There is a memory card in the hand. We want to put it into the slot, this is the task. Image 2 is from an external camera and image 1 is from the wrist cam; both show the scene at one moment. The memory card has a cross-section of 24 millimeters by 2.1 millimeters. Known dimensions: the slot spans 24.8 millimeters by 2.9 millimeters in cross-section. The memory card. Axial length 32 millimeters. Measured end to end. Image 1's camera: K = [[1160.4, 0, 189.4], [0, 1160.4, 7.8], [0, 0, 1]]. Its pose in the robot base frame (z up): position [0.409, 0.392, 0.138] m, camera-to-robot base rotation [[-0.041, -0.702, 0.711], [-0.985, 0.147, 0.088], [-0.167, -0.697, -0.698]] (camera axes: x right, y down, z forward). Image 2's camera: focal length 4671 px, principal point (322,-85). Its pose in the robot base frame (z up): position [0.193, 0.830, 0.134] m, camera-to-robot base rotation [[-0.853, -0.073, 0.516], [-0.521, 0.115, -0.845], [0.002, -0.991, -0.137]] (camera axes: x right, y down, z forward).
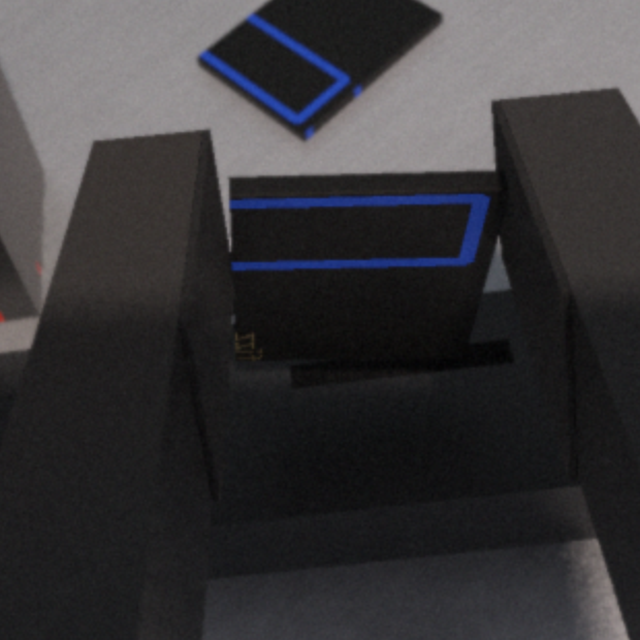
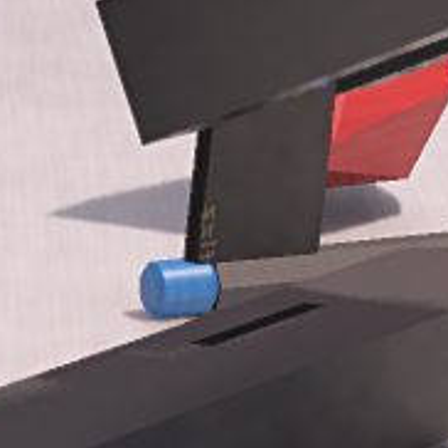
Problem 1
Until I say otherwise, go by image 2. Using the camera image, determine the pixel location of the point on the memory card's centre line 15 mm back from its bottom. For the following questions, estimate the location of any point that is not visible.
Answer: (266,126)
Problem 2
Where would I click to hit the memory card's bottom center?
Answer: (251,258)
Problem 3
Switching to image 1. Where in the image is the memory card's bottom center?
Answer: (348,350)
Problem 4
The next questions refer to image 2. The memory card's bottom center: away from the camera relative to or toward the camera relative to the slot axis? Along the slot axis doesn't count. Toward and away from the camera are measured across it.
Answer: toward
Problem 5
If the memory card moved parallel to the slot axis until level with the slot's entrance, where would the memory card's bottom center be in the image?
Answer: (251,335)
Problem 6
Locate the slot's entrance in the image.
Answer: (259,323)
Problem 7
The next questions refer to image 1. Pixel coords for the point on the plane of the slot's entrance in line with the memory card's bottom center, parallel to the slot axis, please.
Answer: (354,390)
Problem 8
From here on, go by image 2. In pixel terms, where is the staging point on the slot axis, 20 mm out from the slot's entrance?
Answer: (259,151)
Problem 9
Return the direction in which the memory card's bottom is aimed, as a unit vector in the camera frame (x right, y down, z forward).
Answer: [-0.11, 0.99, 0.06]
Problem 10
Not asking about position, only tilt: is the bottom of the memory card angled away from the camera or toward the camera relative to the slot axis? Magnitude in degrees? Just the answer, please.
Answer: toward, 4°
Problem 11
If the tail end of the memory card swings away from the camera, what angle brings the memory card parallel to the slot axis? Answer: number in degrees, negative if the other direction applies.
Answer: -4
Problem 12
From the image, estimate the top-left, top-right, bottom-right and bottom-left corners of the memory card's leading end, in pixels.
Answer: (182,262), (303,251), (318,254), (197,265)
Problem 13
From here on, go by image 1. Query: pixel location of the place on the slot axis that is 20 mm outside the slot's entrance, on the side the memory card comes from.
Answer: (392,267)
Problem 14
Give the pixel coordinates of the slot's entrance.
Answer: (400,363)
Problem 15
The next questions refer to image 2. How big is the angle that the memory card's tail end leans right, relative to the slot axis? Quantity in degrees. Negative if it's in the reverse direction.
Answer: 6
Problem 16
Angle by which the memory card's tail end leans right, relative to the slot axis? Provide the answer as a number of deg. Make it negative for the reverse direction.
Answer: 6
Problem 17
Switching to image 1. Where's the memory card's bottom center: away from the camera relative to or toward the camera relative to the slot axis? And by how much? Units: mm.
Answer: toward, 2.7 mm
